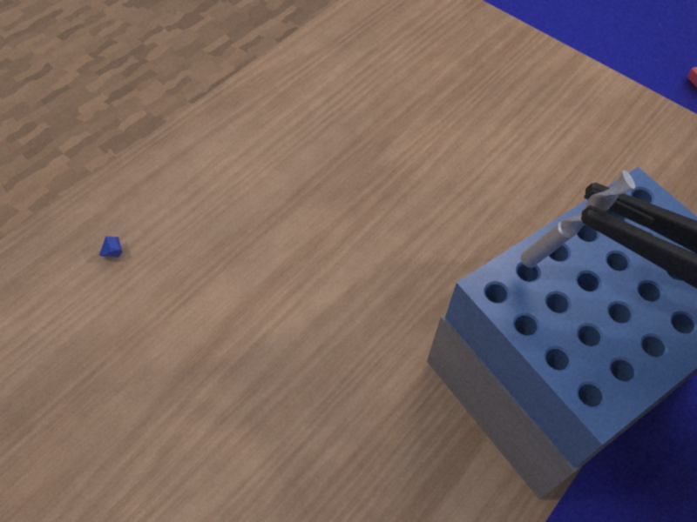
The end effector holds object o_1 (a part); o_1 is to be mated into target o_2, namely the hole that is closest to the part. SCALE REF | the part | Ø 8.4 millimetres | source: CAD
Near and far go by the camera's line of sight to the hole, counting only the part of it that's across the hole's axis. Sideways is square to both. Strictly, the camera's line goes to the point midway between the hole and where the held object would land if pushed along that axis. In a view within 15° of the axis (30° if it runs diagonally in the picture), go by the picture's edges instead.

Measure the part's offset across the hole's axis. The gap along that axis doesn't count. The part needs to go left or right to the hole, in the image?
Right
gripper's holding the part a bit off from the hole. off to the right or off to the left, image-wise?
to the left
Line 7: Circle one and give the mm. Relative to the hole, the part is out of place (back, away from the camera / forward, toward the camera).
Forward, toward the camera, 2.2 mm
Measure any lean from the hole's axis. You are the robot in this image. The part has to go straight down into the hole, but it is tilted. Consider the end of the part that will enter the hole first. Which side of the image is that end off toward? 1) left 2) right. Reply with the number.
1
